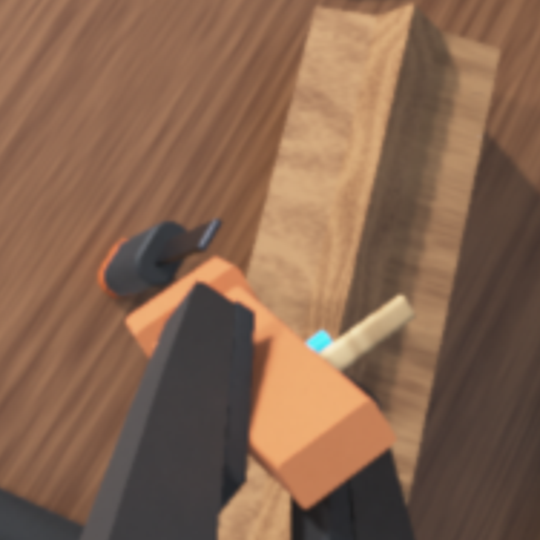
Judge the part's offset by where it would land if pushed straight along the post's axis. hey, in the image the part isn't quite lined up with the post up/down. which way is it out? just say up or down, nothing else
down
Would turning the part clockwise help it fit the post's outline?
No.
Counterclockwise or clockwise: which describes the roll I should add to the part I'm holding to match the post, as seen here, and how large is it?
Counterclockwise, 23°.
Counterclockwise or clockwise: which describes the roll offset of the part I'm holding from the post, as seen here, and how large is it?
Clockwise, 23°.
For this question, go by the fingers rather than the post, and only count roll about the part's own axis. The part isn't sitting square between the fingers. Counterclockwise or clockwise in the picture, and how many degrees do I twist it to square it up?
Counterclockwise, 23°
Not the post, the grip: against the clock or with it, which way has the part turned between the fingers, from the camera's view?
with
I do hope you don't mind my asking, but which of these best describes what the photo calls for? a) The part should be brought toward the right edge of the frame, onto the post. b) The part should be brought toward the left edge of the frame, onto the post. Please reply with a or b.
a
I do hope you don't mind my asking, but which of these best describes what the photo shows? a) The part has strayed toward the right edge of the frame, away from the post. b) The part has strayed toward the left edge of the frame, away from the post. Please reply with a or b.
b
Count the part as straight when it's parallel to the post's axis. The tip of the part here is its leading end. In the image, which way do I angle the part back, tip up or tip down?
Tip down
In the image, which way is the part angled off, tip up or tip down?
Tip up
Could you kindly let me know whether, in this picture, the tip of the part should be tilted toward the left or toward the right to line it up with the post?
The tip should be tilted toward the left.
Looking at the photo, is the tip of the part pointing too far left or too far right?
It's pointing too far right.
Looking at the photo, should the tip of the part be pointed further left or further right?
It should be pointed further left.
